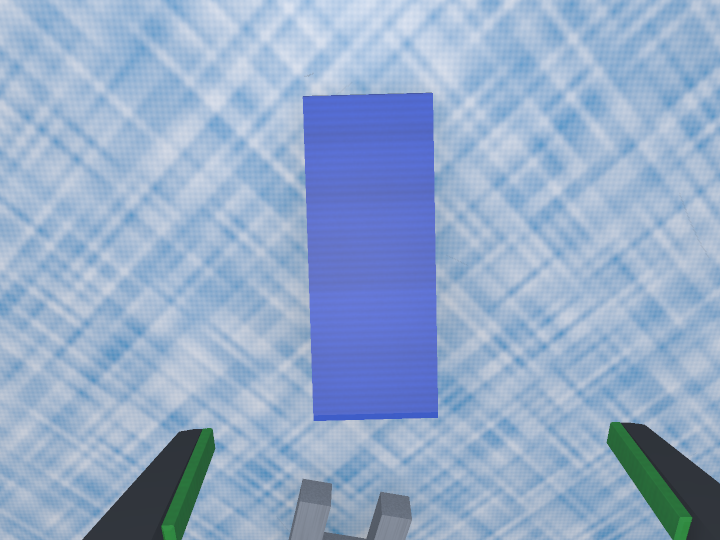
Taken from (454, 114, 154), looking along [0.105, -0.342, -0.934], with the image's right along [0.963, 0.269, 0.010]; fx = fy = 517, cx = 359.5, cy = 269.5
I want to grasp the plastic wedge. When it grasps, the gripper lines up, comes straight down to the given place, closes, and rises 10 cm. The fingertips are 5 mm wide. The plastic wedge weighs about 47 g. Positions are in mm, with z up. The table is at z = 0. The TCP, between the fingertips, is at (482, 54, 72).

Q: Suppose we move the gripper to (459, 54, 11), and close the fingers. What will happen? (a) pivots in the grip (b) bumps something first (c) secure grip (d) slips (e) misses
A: c

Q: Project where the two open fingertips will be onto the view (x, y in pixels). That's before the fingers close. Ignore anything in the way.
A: (192, 285) and (446, 281)

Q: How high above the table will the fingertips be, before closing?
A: 11 mm

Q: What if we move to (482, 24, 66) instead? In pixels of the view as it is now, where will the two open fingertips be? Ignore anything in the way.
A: (198, 524) and (537, 518)
